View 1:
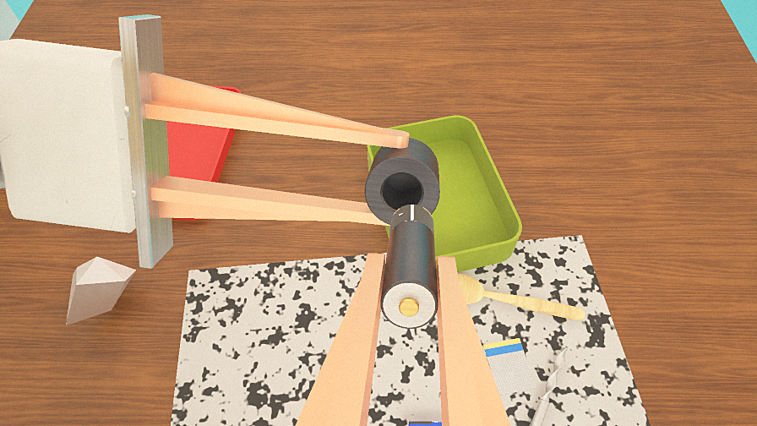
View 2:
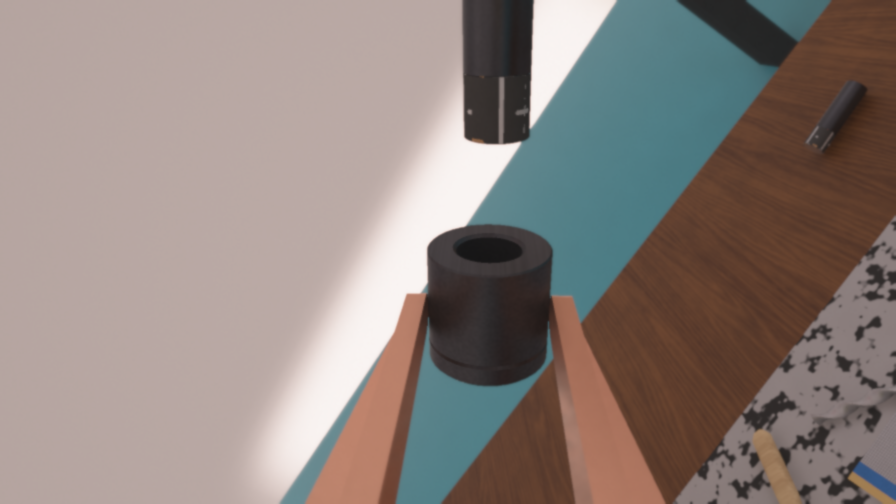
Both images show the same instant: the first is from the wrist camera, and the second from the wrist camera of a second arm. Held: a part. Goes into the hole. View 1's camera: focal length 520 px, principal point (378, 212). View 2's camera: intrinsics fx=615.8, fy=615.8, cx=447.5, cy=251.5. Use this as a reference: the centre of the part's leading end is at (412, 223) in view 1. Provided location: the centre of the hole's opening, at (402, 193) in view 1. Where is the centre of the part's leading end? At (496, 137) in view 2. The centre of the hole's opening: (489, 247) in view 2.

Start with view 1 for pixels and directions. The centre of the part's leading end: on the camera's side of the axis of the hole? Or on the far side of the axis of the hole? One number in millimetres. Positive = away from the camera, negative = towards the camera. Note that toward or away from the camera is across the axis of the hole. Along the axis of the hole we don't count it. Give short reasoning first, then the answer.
View 1: tip at (412, 223), hole at (402, 193)
View 2: tip at (496, 137), hole at (489, 247)
Let g be the gap along the axis, d the offset away from view 1's camera, and s the offset to the right in view 1
s ≈ 4.7 mm
In view 1 it looks 9.7 mm out along the axis: 0.36 g + 0.93 d - 0.03 s = 9.7
In view 2 it looks 23.7 mm out along the axis: 0.91 g + 0.01 d + 0.41 s = 23.7
Solving: g = 23.9 mm, d = 1.3 mm
=> 1.3

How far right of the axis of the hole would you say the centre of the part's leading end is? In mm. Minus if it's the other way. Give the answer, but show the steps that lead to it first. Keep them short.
Tip at (412, 223), hole at (402, 193)
Gap along the axis ≈ 23.8 mm
Pushed straight in, it lands at (414, 197)
Its miss has a component of 12.6 px right
Scale that way ≈ 2.66 px/mm
Offset = 12.6 / 2.66 = 4.7 mm
=> 4.7

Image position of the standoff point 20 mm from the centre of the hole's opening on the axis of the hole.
(399, 214)

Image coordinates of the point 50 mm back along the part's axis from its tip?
(409, 305)

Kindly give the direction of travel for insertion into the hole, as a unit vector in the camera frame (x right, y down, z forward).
[0.09, -0.39, 0.92]

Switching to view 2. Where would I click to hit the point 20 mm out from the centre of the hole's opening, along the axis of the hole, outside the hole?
(490, 161)

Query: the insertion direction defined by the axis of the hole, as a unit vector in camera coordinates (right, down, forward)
[0.01, 0.91, 0.42]

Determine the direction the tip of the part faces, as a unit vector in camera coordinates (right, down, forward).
[0.02, 0.91, 0.41]

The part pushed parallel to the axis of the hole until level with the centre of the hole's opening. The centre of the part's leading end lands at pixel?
(494, 238)

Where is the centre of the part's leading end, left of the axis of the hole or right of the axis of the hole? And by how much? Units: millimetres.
right, 1.2 mm
